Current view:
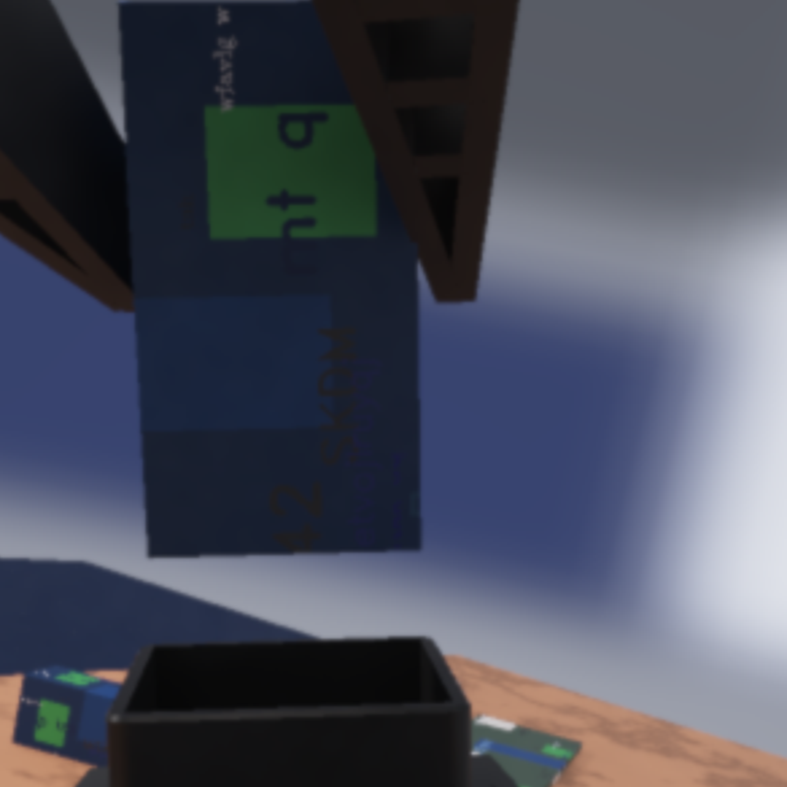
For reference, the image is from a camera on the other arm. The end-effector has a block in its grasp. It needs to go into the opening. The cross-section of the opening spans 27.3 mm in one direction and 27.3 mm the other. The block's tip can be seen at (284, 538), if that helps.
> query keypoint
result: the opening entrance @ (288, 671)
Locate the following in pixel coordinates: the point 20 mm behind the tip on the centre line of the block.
(277, 301)
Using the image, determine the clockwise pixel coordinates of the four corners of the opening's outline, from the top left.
(153, 645), (419, 638), (453, 702), (123, 713)
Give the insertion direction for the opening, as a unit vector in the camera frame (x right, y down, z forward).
[0.02, 0.98, 0.20]
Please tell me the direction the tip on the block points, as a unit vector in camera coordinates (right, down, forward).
[0.02, 0.98, 0.20]
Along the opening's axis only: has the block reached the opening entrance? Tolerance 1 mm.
no
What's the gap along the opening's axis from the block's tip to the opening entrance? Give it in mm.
13.0 mm
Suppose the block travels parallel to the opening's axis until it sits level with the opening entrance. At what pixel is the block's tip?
(289, 682)
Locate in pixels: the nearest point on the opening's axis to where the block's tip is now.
(284, 532)
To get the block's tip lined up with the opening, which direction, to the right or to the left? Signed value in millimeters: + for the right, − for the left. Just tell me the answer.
0.0
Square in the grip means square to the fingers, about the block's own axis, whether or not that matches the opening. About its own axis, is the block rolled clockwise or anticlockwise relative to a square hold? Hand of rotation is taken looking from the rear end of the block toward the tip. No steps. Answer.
anticlockwise
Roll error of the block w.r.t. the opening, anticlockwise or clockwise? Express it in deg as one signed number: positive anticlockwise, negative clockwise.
0
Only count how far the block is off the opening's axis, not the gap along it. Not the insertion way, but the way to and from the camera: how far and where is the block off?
4.5 mm too close to the camera
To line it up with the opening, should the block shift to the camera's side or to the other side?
the other side
